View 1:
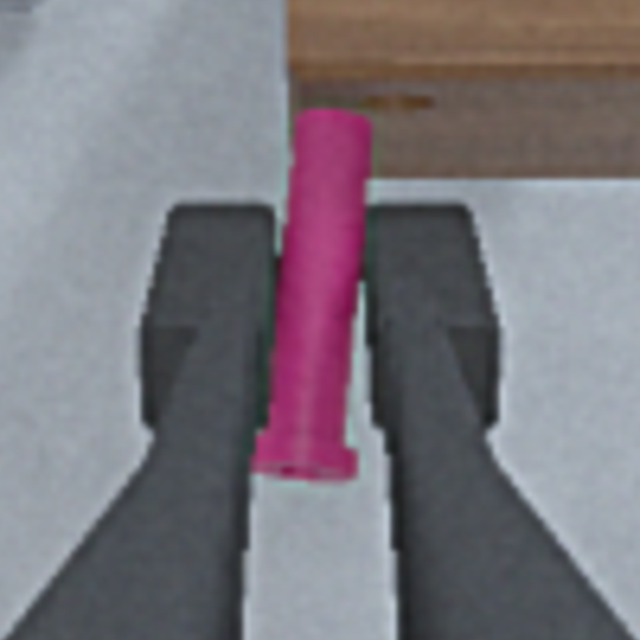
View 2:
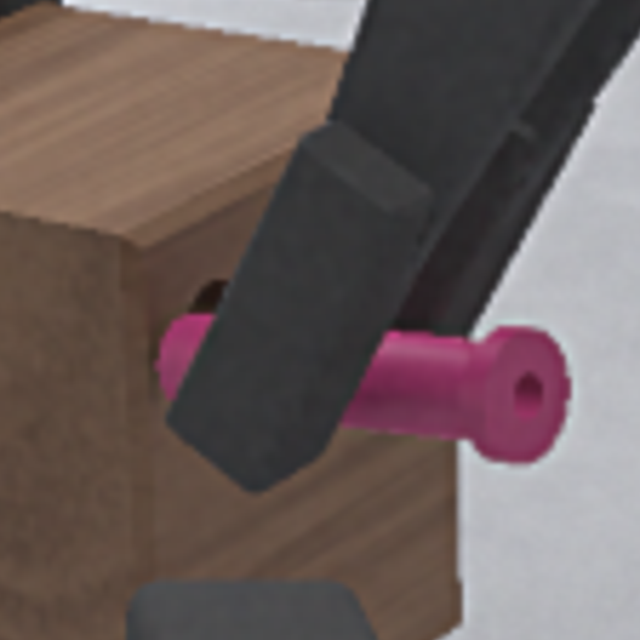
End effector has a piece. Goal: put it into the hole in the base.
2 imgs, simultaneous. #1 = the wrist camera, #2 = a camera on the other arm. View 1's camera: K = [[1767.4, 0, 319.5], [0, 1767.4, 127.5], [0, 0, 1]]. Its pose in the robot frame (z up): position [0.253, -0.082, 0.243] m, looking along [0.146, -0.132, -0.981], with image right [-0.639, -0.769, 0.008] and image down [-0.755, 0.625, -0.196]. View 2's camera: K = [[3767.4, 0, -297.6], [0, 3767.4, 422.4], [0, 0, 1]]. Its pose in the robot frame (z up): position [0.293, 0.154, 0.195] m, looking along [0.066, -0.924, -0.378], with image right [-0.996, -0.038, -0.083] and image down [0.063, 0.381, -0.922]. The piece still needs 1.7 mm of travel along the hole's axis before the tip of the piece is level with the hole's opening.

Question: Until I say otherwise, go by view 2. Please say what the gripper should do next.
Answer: Swing the piece's back end 5.1 degrees down in the image and 8.8 degrees farther from the camera, pivoting on its tip. Shift the piece 2.9 mm up in the image and 4.4 mm farther from the camera. Then push it straight in.
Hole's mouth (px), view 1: (395, 103)
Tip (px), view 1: (334, 123)
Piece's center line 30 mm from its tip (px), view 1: (299, 469)
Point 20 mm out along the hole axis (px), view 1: (397, 334)
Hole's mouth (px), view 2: (212, 326)
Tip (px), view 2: (190, 361)
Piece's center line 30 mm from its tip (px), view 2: (525, 396)
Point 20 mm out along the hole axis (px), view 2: (446, 376)
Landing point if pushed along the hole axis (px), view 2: (171, 357)
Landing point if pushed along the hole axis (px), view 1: (334, 104)
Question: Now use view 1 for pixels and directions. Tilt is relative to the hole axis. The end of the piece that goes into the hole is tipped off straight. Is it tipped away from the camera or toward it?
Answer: away
